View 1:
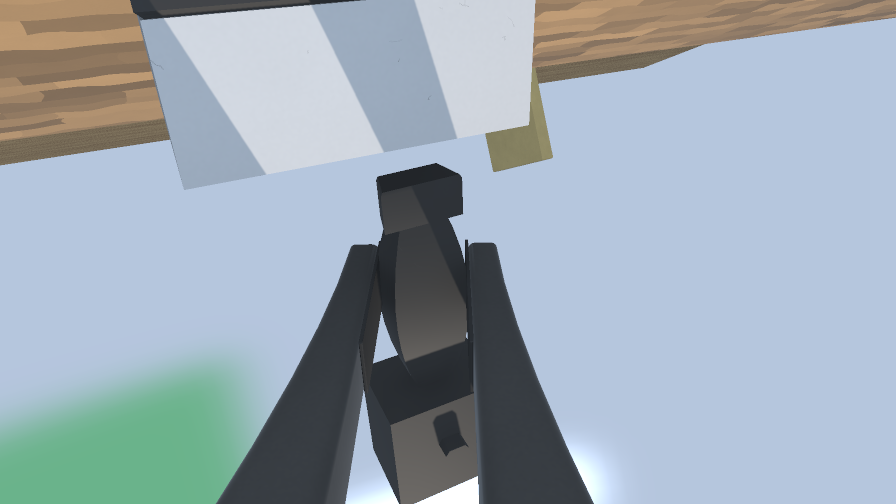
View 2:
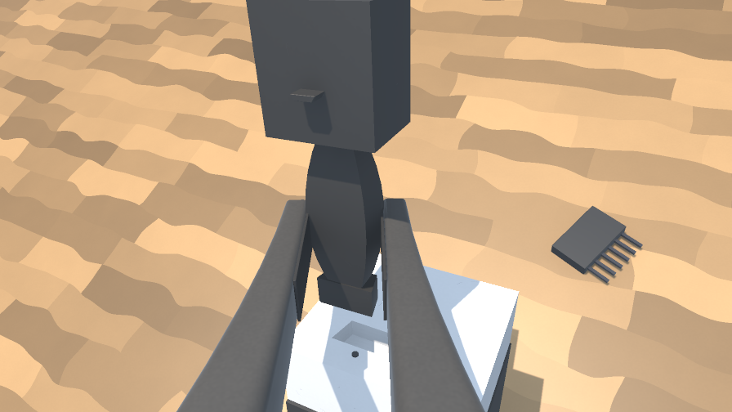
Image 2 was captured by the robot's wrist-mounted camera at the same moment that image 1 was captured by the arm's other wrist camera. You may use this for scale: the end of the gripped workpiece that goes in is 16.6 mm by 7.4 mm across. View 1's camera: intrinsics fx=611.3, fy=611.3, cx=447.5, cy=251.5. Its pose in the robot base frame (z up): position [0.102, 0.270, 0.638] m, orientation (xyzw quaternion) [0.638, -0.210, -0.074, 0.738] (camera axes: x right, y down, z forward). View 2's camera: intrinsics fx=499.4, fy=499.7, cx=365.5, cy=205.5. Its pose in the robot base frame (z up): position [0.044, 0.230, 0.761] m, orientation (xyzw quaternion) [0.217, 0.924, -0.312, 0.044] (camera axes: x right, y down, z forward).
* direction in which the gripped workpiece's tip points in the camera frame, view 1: [-0.04, -0.85, -0.53]
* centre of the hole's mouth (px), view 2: (366, 337)
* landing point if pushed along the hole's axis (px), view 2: (352, 332)
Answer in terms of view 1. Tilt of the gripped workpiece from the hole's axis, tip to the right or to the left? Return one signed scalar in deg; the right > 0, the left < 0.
-1
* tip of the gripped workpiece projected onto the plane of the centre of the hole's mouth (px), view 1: (411, 117)
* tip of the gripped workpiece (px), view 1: (414, 176)
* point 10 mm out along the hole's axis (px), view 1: (391, 173)
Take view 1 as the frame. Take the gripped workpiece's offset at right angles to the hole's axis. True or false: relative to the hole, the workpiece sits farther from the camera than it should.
True
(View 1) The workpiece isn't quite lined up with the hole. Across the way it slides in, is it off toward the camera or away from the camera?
away
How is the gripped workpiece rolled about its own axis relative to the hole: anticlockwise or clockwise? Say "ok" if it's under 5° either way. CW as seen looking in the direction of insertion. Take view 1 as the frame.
ok
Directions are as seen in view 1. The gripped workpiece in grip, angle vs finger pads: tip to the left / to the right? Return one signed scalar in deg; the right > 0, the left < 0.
-1
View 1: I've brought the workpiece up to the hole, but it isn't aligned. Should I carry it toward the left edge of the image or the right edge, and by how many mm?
The left edge, 4 mm
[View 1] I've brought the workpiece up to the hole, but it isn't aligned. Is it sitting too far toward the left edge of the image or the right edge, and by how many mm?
The right edge, 4 mm
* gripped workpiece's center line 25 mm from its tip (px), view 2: (346, 226)
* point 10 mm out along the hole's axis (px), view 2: (365, 311)
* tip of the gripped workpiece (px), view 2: (351, 301)
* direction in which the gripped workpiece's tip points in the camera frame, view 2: [0.04, 0.88, 0.48]
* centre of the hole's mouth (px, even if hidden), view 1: (388, 121)
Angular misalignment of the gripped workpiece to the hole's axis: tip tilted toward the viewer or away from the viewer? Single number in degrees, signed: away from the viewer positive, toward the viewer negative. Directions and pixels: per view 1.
-2
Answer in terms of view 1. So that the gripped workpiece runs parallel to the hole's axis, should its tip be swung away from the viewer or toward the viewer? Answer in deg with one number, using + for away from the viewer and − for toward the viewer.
+2
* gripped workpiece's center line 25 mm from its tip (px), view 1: (422, 283)
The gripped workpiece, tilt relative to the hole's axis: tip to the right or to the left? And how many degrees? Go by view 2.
right, 1°
